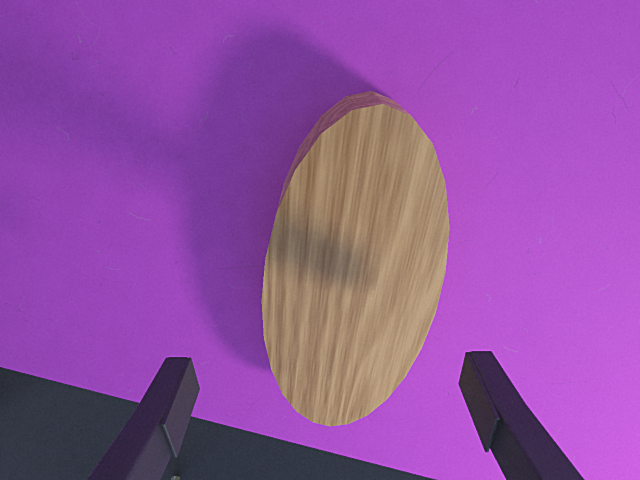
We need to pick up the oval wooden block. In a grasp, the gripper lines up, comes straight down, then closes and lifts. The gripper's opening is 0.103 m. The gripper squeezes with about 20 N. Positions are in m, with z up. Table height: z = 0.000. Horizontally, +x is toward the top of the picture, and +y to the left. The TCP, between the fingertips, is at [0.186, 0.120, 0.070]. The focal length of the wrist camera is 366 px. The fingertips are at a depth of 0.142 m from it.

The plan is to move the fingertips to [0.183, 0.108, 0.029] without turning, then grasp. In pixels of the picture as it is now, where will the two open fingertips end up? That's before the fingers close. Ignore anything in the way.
[246, 308] and [456, 303]

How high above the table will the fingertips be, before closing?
0.029 m

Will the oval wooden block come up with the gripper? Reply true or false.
true

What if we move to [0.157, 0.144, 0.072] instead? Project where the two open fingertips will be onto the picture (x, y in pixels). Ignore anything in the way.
[149, 424] and [392, 420]

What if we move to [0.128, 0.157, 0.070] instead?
[137, 459] and [357, 455]

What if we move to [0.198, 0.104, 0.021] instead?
[253, 274] and [464, 269]

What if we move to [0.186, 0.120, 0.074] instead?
[192, 381] and [465, 376]

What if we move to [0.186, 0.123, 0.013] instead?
[222, 285] and [419, 280]

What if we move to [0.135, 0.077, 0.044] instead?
[309, 398] and [508, 395]

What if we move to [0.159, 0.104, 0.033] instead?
[257, 350] and [458, 346]
